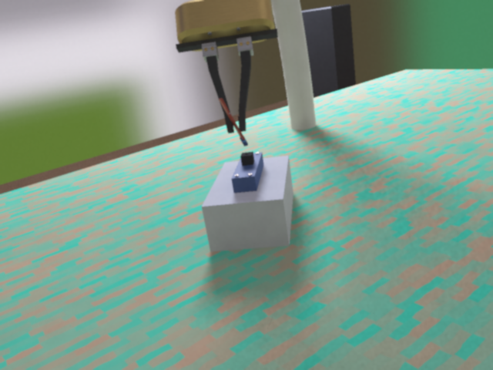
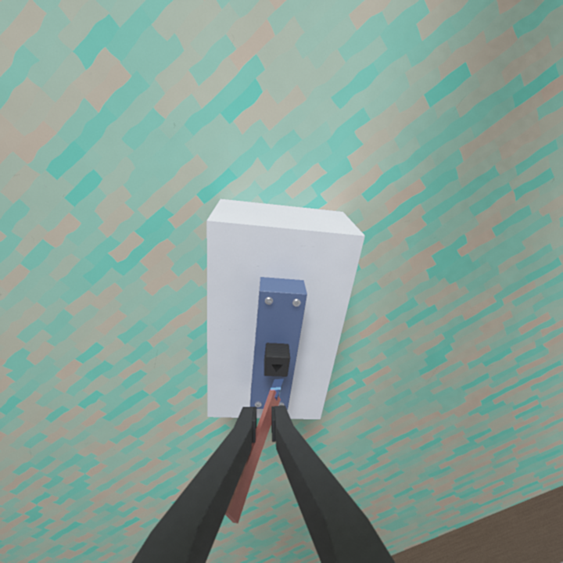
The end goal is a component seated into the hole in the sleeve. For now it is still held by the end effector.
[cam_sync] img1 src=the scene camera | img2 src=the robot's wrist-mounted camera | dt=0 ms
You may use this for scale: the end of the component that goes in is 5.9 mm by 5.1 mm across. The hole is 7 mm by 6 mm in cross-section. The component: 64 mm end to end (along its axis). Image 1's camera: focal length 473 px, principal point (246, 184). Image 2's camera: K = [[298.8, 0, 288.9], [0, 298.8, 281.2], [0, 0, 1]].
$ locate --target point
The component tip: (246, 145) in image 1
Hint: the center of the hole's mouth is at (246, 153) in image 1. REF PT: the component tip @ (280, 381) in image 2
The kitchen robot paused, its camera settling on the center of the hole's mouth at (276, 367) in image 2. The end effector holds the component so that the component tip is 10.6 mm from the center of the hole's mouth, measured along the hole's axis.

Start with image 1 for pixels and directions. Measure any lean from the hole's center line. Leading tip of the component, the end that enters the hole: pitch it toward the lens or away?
Toward the lens

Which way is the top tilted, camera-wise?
Toward the camera.

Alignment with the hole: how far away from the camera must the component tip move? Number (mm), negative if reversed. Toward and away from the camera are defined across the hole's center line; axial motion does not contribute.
0.4

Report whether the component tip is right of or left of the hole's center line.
right

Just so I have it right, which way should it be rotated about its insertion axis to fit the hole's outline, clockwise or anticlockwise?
Clockwise

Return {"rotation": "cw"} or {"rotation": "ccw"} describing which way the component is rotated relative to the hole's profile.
{"rotation": "ccw"}

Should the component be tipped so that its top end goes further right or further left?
right

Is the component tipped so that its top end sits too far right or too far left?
left
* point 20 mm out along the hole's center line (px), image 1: (244, 137)
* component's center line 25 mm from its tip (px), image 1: (236, 127)
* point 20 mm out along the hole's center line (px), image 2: (278, 394)
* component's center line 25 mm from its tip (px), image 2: (265, 423)
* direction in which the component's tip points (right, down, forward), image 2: [0.27, -0.53, 0.80]
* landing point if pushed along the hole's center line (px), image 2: (279, 367)
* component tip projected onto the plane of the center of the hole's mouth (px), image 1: (248, 153)
